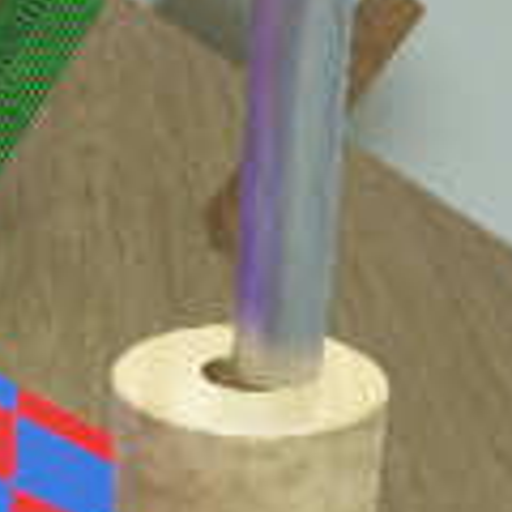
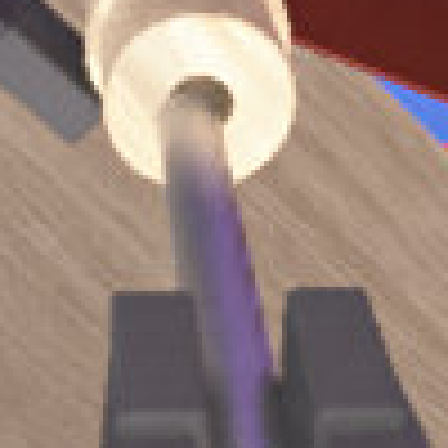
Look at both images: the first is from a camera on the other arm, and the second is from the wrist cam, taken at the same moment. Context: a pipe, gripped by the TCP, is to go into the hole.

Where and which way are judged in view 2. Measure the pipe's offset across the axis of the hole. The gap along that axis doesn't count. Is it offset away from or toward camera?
Away
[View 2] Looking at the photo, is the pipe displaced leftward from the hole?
Yes
